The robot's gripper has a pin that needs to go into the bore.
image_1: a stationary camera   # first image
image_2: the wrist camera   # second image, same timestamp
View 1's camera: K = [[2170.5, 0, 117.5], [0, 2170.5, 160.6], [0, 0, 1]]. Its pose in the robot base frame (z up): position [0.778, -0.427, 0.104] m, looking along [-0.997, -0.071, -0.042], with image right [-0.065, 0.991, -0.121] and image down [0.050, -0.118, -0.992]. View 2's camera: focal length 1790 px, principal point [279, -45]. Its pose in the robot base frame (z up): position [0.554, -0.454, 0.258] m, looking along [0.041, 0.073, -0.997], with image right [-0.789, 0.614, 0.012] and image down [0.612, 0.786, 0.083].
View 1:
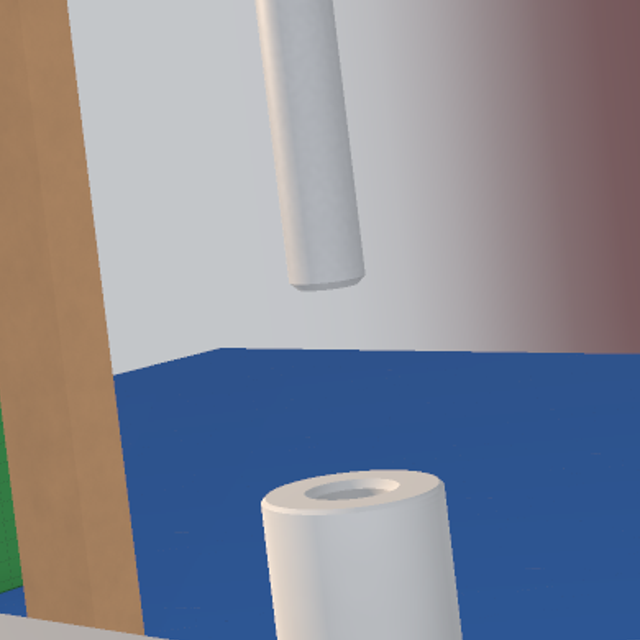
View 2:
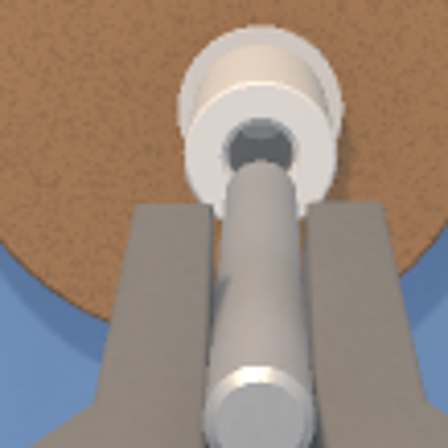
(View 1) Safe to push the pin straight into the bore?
Yes. It's lined up and straight, so slide it straight in.
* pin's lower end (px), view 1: [328, 286]
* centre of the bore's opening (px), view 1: [351, 489]
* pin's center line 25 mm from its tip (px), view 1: [295, 17]
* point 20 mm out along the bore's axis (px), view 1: [326, 276]
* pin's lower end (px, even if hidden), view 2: [260, 194]
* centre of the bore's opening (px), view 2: [260, 157]
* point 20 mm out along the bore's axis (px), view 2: [261, 196]
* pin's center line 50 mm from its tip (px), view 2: [259, 343]
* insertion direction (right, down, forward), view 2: [-0.01, -0.08, 1.00]
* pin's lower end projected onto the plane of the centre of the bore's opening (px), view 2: [260, 157]
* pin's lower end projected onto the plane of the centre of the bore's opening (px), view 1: [352, 489]
